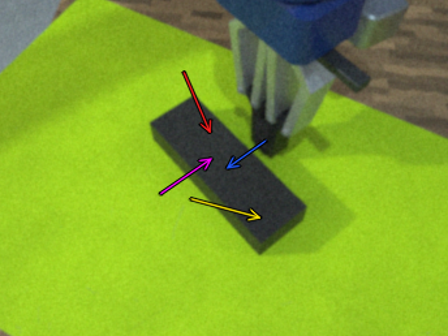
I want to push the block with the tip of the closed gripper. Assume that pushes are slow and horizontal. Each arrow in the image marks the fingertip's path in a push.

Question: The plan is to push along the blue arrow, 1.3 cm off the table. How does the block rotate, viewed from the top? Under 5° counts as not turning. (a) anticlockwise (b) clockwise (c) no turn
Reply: c
